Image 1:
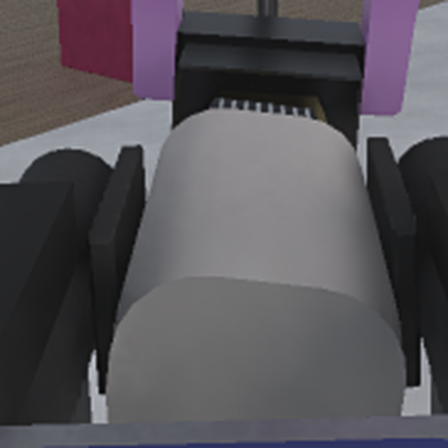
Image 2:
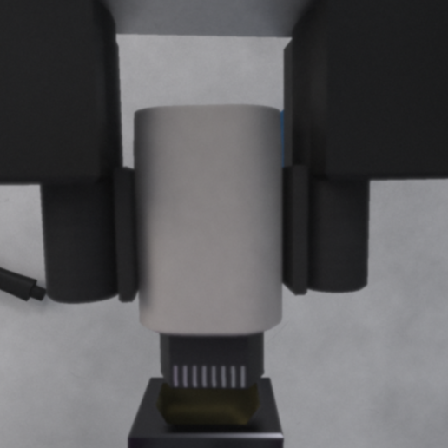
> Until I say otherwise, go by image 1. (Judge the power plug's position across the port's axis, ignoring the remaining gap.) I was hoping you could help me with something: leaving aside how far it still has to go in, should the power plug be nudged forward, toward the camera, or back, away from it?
back
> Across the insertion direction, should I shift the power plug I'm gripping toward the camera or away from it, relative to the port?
I should shift it away from the camera.
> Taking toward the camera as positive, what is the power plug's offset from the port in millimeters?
1.5 mm
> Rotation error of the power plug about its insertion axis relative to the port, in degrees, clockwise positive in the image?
+3
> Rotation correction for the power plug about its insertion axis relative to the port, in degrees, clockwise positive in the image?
-3
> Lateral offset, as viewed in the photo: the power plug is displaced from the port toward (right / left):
Left
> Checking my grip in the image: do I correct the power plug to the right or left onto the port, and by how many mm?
Right, 0.9 mm
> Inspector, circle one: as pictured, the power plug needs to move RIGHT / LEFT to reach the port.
Right
